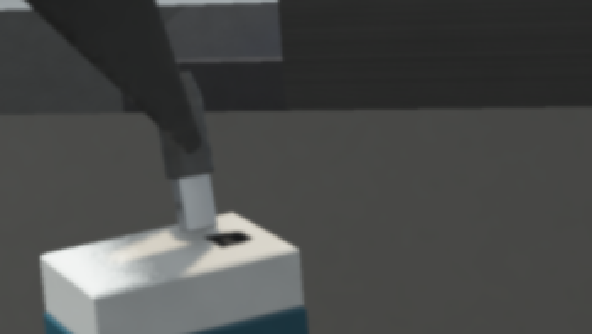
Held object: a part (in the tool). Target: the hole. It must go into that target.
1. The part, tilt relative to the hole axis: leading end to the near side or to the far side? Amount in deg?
Near side, 15.5°

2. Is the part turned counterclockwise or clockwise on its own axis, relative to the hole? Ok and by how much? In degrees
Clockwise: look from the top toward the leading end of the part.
Clockwise, 9.4°

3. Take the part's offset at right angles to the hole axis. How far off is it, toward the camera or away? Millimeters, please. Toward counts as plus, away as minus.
-5 mm

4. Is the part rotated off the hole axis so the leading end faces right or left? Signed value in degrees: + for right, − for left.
5.1
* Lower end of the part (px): (199, 228)
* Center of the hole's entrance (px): (229, 238)
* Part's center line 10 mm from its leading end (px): (191, 184)
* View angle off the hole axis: 71.5°
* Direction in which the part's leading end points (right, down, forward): [0.17, 0.98, -0.14]
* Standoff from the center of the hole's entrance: 1 mm
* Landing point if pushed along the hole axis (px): (199, 234)
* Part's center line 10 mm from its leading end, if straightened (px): (195, 185)
